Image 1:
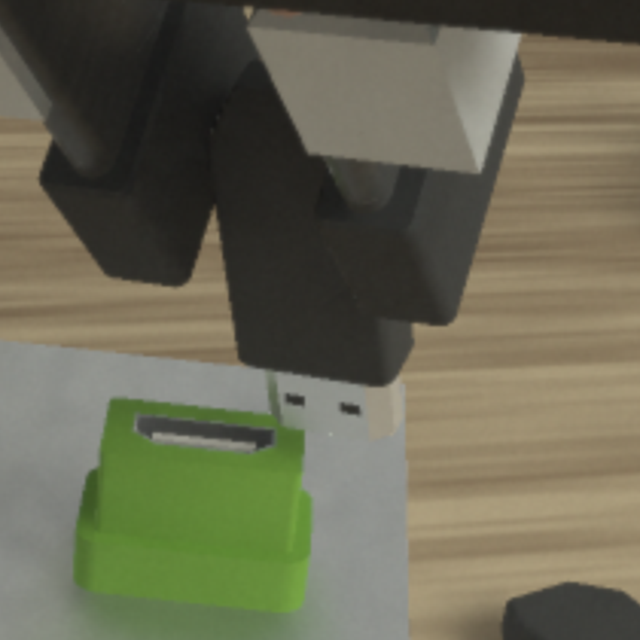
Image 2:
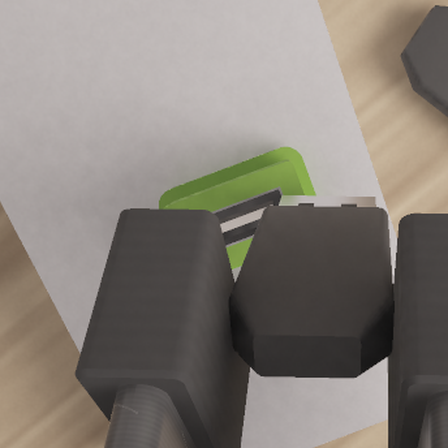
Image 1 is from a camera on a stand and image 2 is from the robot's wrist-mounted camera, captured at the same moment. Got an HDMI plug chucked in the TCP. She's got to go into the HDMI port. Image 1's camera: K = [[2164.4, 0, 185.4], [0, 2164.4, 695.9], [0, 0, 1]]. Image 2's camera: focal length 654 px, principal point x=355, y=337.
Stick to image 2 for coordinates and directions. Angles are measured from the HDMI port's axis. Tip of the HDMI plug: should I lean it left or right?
Left.
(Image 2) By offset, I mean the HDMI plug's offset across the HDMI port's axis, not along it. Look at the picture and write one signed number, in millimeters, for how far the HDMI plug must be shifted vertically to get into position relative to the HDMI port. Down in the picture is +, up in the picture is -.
+2.1 mm
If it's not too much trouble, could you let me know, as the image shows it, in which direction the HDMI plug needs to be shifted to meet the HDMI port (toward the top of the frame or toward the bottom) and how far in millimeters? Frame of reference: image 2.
Toward the bottom of the frame, 2.1 mm
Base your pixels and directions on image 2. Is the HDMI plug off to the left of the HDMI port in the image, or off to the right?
It's off to the right.
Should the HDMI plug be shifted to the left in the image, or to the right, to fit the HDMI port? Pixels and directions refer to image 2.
It should be shifted to the left.
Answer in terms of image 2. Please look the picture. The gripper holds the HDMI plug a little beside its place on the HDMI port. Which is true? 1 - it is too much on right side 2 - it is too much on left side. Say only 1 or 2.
1
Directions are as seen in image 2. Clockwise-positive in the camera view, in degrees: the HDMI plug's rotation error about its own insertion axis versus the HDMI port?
20°
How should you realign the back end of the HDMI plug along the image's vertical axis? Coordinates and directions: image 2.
Tilt it up
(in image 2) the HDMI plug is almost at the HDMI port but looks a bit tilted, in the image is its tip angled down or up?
its tip is angled up.
